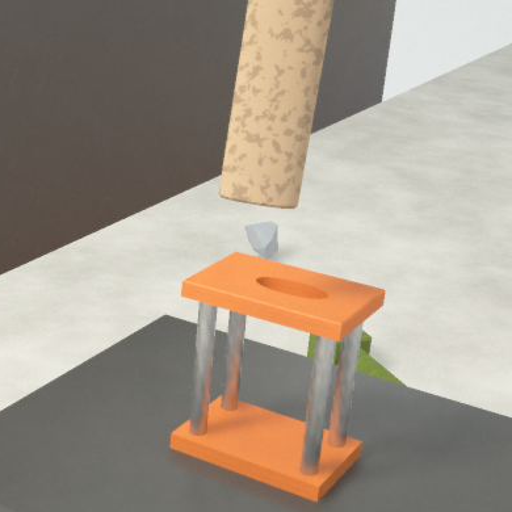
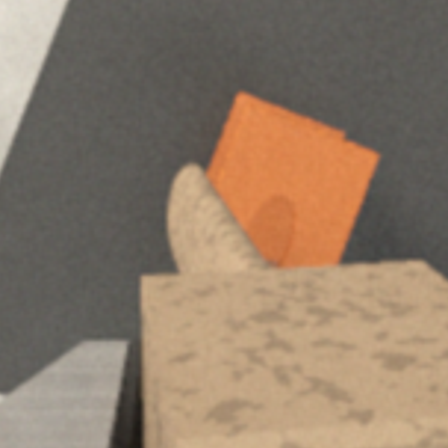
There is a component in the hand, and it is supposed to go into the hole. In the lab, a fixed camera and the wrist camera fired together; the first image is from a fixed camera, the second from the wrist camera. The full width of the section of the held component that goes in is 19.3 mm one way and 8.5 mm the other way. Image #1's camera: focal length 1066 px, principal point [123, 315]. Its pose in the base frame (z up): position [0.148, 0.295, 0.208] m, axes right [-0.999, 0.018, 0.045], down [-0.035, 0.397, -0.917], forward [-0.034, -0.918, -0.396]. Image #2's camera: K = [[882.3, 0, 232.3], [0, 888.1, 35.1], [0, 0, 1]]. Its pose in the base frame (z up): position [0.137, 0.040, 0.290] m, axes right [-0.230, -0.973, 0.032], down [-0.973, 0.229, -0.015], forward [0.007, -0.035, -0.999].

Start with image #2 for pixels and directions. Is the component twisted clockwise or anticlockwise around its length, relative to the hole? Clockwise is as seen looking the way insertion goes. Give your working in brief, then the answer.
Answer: Across its tip, its midline runs from [171, 218] to [211, 217]
Matched to the hole, that would run from [173, 211] to [209, 224]
So it's rolled about 22° anticlockwise
=> Anticlockwise
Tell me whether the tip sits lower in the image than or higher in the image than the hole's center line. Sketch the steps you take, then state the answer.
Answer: Tip at [191, 218], hole at [267, 241]
Gap along the axis ≈ 26.8 mm
Pushed straight in, it lands at [193, 193]
Its miss has a component of 48.8 px toward the top of the picture
Scale that way ≈ 4.84 px/mm
Offset = 48.8 / 4.84 = 10.1 mm
=> Higher
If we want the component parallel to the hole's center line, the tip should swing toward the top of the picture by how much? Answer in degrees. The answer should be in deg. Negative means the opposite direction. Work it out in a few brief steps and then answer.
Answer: Tip at [191, 218]
50 mm back along its center line: [240, 317]
If it were straight, that would be at [185, 297]
The difference has a component of 22.7 px toward the bottom of the picture
At about 8.31 px/mm, that's 22.7 / 8.31 = 2.7 mm
Its tail end leans asin(2.7 / 50) = 3° that way, so its tip points toward the top of the picture
=> -3
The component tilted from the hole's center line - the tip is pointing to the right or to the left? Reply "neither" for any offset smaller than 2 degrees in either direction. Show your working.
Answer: Tip at [191, 218]
50 mm back along its center line: [240, 317]
If it were straight, that would be at [185, 297]
The difference has a component of 55.0 px to the right
At about 8.22 px/mm, that's 55.0 / 8.22 = 6.7 mm
Its tail end leans asin(6.7 / 50) = 8° that way, so its tip points to the left
=> Left
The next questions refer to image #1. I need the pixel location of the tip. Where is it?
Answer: [257, 202]
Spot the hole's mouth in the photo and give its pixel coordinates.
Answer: [291, 287]
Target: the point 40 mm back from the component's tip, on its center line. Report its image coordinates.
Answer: [285, 33]
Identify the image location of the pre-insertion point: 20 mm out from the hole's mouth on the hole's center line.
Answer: [300, 215]
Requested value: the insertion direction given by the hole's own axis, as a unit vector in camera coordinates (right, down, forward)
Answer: [-0.05, 0.92, 0.40]
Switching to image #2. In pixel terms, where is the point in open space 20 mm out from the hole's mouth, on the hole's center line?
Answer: [274, 265]
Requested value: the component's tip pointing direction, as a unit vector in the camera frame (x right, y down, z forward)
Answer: [-0.17, -0.04, 0.99]
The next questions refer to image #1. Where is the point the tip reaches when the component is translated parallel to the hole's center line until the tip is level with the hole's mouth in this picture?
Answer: [247, 304]
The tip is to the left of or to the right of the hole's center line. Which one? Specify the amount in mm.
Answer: Left, 10.8 mm
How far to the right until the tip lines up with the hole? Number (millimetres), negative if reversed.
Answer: 10.8
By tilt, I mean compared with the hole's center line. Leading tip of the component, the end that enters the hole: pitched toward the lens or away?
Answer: Toward the lens
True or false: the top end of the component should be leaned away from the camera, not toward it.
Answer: False
